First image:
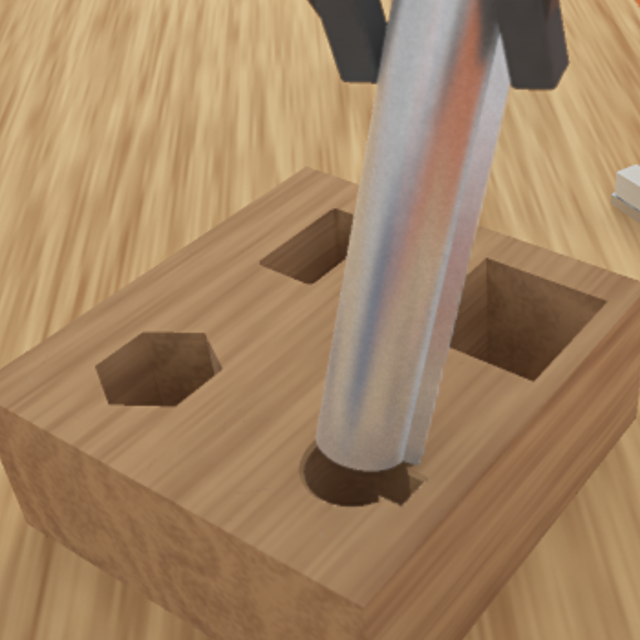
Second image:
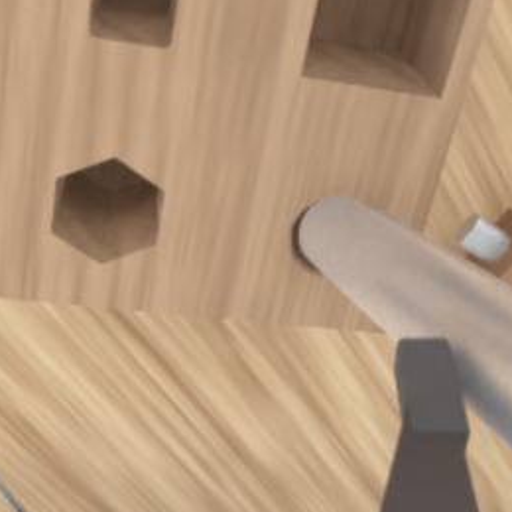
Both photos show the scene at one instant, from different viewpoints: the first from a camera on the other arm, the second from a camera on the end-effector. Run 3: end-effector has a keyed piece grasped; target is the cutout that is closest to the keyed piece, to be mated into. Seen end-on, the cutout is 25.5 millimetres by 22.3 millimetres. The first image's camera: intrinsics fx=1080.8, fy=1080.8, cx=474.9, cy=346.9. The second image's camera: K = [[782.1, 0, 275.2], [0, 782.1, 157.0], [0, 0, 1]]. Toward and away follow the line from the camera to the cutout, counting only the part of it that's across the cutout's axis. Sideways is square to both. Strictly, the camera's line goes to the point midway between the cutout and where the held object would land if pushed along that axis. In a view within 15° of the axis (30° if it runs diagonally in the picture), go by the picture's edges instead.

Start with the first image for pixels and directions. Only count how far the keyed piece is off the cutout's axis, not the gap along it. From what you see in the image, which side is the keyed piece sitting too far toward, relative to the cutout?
The right
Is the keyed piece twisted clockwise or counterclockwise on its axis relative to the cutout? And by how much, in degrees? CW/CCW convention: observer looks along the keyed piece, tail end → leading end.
counterclockwise, 22°
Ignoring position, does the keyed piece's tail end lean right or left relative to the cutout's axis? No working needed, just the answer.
right
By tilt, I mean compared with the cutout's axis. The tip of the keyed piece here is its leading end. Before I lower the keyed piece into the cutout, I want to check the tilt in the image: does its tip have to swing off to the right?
Yes
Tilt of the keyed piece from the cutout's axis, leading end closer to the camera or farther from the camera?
closer
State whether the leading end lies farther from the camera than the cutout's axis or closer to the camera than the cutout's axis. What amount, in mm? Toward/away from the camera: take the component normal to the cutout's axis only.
farther, 3 mm
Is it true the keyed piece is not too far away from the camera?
No
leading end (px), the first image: (362, 441)
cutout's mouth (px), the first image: (357, 464)
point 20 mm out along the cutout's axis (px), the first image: (348, 392)
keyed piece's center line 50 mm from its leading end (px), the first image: (405, 226)
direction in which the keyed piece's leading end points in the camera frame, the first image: [-0.21, 0.84, 0.49]
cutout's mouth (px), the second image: (333, 238)
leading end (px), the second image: (335, 232)
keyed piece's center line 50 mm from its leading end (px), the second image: (423, 299)
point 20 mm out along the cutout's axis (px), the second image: (349, 279)
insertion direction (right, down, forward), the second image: [-0.12, -0.41, 0.91]
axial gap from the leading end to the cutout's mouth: 3 mm
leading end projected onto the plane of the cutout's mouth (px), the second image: (333, 226)
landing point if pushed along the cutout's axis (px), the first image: (363, 452)
